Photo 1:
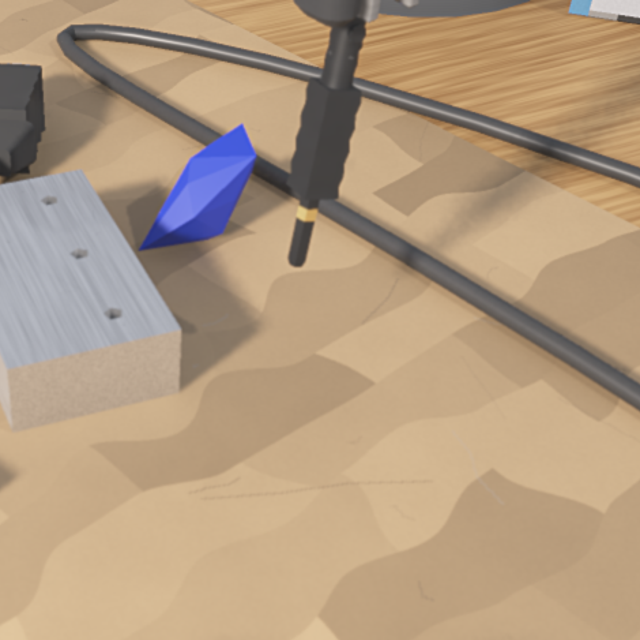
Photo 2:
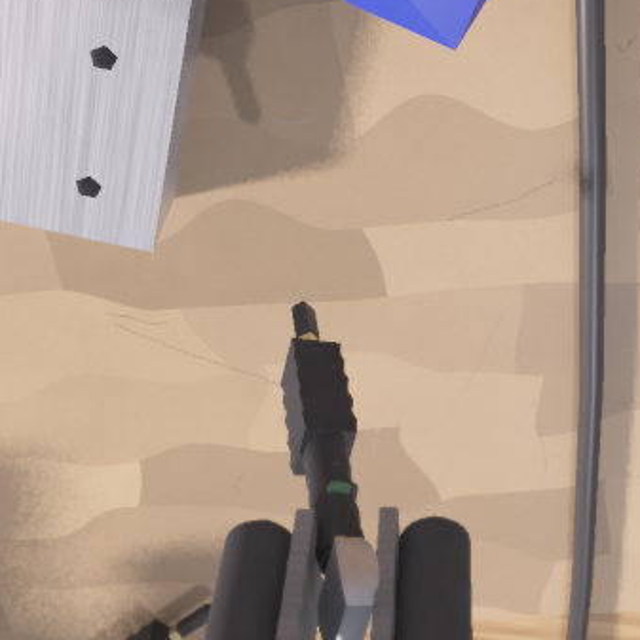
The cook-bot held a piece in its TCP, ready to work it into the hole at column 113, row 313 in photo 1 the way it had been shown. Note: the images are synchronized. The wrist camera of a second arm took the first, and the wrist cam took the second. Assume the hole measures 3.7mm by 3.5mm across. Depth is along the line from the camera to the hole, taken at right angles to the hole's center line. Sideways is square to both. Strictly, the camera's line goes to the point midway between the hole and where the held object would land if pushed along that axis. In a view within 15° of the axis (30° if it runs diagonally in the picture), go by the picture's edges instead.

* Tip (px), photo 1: [295, 265]
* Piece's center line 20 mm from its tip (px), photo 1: [319, 159]
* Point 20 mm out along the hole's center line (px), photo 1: [112, 221]
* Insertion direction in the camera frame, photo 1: [0.02, 0.69, 0.72]
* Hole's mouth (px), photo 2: [88, 187]
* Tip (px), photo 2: [301, 307]
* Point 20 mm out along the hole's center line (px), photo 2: [45, 266]
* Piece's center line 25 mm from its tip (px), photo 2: [318, 413]
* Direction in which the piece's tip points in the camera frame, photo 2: [-0.22, -0.44, 0.87]
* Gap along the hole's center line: 7.8 mm
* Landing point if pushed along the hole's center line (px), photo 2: [307, 276]
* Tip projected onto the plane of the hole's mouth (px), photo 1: [291, 299]

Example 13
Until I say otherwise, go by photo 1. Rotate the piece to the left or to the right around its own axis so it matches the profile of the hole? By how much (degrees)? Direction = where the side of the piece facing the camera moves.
Right, 1°

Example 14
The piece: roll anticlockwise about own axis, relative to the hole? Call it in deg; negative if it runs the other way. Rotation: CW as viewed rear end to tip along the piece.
-1

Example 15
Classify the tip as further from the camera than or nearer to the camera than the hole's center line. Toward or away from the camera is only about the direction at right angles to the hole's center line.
Further

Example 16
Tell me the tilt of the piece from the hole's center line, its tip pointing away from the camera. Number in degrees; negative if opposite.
-11

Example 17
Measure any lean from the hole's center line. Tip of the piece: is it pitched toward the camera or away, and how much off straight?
Toward, 11°

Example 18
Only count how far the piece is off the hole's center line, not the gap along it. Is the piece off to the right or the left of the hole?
It's off to the right.

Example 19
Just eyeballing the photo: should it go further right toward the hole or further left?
It should go further left.

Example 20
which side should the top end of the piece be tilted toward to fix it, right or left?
left

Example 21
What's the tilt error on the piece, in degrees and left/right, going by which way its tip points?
6° left
